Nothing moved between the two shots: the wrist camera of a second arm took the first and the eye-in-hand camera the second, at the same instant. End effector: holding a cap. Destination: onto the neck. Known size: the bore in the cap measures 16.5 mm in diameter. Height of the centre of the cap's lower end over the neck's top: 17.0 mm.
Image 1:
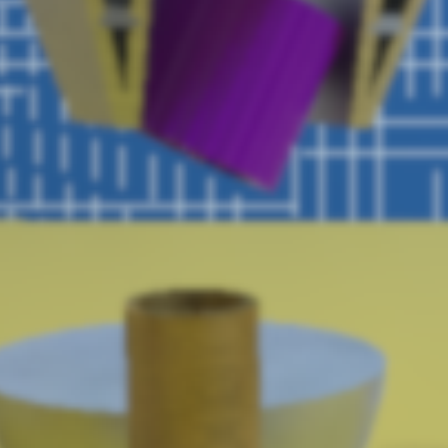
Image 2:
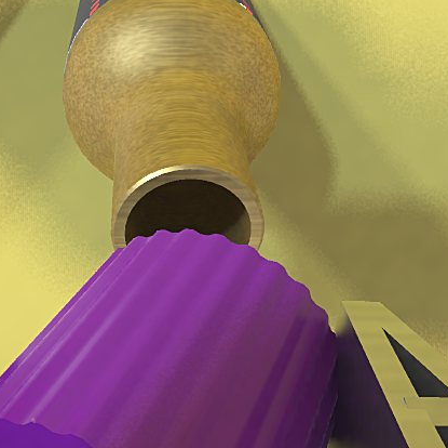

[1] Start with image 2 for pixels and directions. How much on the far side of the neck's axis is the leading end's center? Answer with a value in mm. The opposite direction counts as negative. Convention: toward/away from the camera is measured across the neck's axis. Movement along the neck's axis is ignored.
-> -1.0
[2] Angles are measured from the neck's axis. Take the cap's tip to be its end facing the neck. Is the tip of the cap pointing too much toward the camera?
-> No
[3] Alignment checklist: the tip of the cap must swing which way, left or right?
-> left
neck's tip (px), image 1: (191, 300)
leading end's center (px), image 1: (186, 152)
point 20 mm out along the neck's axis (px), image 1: (186, 123)
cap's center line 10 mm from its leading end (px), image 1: (223, 68)
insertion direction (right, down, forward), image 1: [0.00, 0.96, 0.28]
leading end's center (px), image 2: (210, 346)
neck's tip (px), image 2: (188, 233)
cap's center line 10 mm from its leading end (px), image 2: (155, 440)
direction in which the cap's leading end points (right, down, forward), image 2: [0.41, -0.45, 0.80]
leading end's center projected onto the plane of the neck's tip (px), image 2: (194, 224)
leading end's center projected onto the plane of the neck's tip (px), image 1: (190, 302)
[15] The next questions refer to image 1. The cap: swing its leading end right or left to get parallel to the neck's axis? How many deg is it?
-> 25° right
